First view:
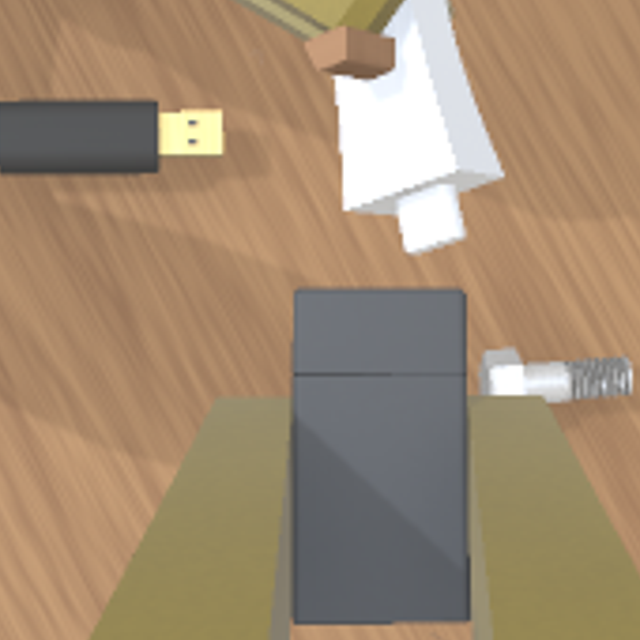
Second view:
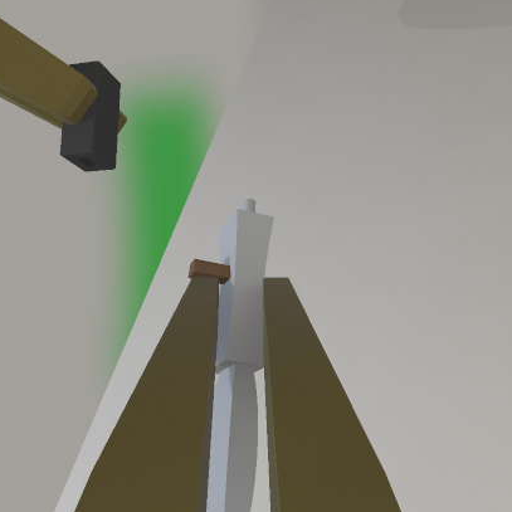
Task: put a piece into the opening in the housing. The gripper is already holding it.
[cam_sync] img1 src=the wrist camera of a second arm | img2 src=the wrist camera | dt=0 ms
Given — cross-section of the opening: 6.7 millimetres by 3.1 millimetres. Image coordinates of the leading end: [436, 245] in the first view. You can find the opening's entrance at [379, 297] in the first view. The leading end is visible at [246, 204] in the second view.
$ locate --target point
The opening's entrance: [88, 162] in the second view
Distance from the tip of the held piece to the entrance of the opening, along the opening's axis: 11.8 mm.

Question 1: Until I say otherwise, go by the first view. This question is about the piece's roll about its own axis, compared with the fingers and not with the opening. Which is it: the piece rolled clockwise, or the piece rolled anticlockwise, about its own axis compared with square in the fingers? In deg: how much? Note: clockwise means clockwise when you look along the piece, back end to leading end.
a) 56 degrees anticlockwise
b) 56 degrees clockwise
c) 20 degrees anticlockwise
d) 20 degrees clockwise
d
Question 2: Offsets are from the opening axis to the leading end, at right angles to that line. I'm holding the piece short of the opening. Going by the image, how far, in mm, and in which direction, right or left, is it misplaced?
4.8 mm, right
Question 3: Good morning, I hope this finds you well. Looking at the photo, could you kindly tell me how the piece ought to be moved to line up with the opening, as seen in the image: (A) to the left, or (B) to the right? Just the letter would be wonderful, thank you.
A
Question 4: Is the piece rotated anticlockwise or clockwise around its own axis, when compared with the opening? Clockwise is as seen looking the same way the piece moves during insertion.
clockwise
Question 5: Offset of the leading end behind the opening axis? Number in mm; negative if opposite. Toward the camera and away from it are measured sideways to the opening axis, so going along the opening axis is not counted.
39.2
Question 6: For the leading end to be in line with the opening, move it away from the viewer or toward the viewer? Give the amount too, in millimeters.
toward, 39.2 mm
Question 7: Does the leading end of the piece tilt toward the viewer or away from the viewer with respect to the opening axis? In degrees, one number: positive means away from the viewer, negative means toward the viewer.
0
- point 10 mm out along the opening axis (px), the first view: [378, 167]
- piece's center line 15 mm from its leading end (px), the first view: [403, 98]
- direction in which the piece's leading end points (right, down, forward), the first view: [0.21, 0.96, -0.18]
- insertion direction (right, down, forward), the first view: [0.01, 0.98, -0.19]
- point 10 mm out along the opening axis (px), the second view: [85, 201]
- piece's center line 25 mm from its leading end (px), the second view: [240, 305]
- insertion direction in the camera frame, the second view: [0.01, -0.97, 0.23]
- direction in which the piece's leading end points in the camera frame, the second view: [0.06, -0.91, 0.41]
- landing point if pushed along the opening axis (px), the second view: [247, 157]
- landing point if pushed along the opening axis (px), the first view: [437, 366]
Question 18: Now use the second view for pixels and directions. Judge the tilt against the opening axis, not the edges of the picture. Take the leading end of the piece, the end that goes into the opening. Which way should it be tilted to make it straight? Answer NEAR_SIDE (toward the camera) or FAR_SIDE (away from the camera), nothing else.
NEAR_SIDE
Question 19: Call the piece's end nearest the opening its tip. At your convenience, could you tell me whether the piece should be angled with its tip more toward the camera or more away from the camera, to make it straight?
Toward
